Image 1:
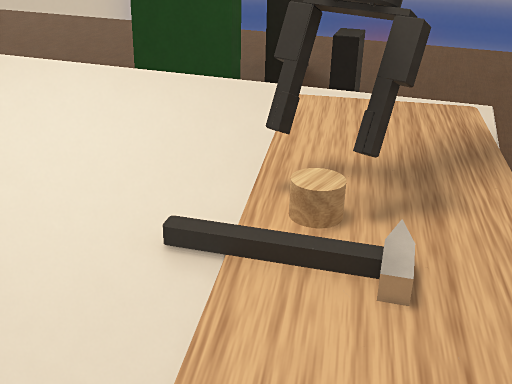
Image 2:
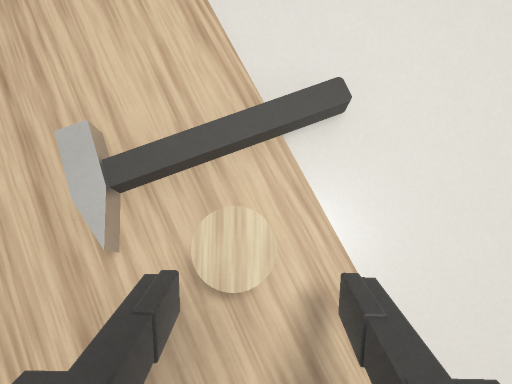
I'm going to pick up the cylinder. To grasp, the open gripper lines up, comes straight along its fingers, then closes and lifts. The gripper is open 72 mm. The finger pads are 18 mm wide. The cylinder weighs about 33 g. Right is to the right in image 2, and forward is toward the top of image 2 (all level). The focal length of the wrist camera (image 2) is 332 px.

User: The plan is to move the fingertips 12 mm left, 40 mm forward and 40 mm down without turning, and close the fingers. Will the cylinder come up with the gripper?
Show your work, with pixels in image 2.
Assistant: Open fingertips: (179, 219) and (299, 220)
Their height above the table: 16 mm
Way in: clear.
The fingers overlap it by 24 mm from their tips.
Width at the pads: 45 mm
Once gripped, the pads press on it head-on.
Weight: about 33 g
Center of mass: (236, 250)
The pads can hold that.
Answer: Yes.

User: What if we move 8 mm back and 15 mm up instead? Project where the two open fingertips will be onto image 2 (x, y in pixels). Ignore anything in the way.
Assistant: (170, 313) and (349, 317)
